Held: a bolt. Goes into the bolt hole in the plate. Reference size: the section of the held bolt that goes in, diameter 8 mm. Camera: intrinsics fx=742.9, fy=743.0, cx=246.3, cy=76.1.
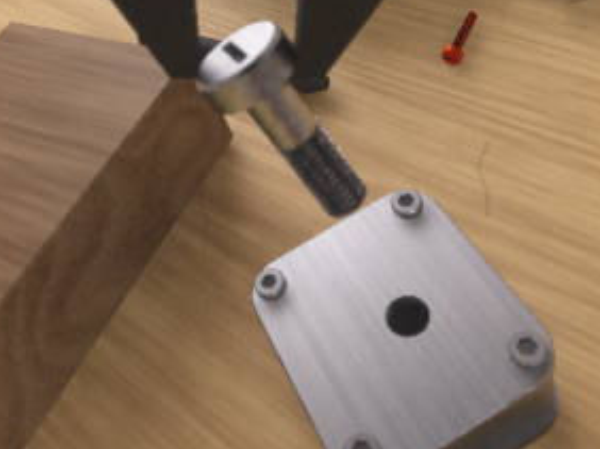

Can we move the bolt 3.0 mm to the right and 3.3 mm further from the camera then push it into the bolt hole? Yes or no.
No. That move goes the wrong way. Swing the bolt's back end 14° to the right and 16° nearer to the camera, pivoting on its leading end. Shift the bolt 3.0 mm to the right and 3.3 mm nearer to the camera. Then slide it straight in.

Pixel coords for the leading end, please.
[347, 201]

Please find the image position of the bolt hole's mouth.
[407, 315]

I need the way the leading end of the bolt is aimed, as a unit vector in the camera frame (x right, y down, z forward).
[0.56, 0.73, 0.38]

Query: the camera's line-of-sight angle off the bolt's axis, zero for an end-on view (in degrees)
55

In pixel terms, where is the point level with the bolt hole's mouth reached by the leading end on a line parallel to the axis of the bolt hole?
[387, 305]

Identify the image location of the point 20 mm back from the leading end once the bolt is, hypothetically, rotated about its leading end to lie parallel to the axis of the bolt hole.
[316, 120]
